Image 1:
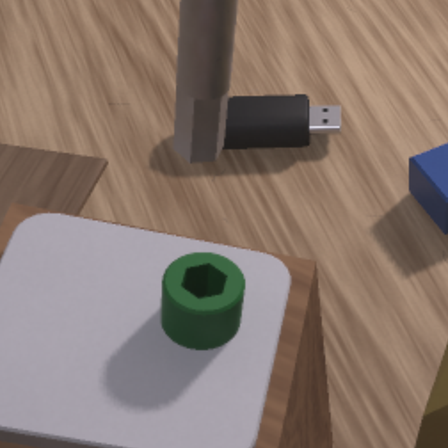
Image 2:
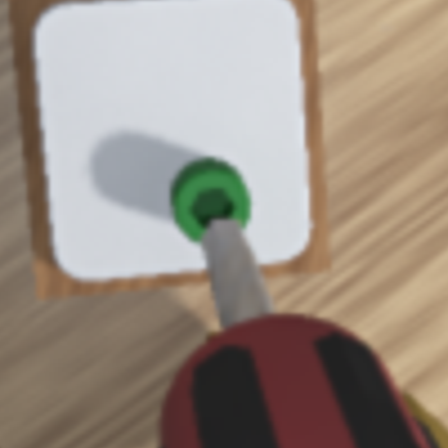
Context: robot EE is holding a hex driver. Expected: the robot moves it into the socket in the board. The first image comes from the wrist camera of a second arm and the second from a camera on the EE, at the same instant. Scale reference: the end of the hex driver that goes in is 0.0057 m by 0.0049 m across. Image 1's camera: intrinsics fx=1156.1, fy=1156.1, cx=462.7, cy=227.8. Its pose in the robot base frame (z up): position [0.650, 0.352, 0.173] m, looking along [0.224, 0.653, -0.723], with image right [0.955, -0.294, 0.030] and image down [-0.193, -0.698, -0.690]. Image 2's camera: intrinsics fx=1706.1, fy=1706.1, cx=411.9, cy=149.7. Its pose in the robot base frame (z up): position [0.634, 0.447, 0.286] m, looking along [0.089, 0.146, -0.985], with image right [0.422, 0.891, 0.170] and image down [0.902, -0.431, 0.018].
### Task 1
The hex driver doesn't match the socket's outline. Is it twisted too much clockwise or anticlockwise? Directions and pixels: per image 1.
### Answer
clockwise
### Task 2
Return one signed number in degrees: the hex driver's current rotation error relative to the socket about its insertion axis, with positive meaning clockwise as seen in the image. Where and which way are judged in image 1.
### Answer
7
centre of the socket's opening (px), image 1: (204, 280)
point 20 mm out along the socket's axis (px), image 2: (224, 247)
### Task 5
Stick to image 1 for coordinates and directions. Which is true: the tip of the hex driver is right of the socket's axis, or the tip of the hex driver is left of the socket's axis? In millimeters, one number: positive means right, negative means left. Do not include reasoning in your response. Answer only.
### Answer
-1.9
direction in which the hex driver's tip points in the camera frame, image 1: [-0.22, 0.67, 0.71]
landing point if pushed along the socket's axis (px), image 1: (189, 278)
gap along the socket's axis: 23.2 mm
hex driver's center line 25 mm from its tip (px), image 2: (242, 300)
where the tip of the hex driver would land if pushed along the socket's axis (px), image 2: (210, 194)
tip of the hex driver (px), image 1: (198, 149)
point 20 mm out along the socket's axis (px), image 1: (213, 171)
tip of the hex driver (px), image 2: (224, 239)
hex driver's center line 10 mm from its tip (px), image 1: (203, 82)
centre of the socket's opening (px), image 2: (212, 208)
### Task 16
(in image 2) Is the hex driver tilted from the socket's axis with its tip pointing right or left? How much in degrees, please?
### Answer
0°
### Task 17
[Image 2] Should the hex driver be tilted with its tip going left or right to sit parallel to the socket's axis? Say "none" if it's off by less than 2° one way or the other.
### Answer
none
